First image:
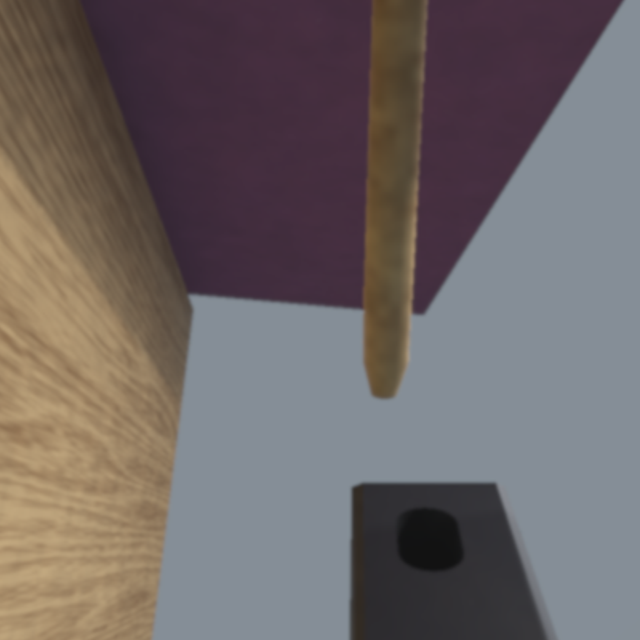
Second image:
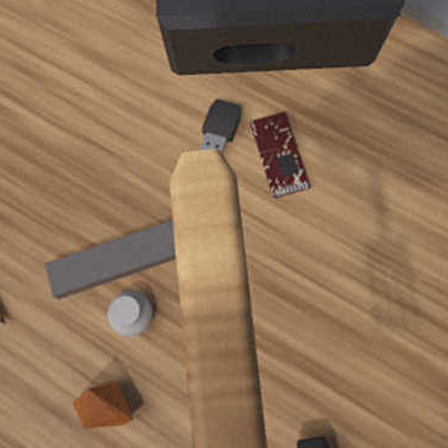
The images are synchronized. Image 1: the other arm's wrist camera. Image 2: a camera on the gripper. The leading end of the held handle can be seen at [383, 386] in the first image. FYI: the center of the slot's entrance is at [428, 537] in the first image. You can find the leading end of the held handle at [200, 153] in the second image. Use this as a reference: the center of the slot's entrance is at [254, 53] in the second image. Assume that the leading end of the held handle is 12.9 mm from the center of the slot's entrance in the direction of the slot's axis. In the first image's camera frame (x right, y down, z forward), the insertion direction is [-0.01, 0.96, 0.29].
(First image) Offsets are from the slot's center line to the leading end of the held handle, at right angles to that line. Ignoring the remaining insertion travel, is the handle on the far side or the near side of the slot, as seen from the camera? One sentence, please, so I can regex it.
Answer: It is on the far side.
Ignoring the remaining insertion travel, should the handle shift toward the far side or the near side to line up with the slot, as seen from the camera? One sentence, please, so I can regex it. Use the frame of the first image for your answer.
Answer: It should shift toward the near side.
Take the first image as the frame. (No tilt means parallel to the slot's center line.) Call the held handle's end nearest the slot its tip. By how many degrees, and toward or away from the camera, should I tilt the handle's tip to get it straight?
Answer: 4 degrees, toward the camera.
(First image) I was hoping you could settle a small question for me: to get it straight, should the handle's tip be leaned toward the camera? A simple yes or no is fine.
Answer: Yes
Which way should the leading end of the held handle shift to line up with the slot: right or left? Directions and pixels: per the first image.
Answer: Right
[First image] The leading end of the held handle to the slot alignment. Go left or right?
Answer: Right
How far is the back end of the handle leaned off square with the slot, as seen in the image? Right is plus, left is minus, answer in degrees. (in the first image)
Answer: 2°
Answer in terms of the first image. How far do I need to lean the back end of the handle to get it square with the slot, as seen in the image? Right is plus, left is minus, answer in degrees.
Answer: -2°
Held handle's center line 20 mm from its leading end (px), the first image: [391, 199]
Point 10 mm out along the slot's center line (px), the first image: [431, 446]
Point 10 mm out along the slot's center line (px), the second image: [257, 121]
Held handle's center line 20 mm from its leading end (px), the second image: [214, 291]
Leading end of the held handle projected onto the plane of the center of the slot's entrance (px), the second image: [198, 69]
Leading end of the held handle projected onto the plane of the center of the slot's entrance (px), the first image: [382, 496]
